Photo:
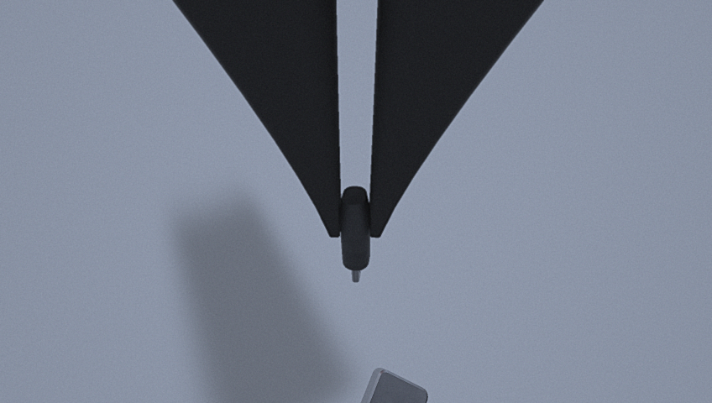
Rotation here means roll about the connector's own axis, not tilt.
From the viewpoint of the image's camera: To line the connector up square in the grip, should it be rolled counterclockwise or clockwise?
counterclockwise

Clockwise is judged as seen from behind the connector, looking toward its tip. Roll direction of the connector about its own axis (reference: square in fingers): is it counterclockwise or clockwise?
clockwise

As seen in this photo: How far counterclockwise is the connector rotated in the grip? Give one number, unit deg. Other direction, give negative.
-9

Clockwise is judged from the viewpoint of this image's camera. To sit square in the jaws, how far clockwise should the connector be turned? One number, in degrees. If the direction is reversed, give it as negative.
-9
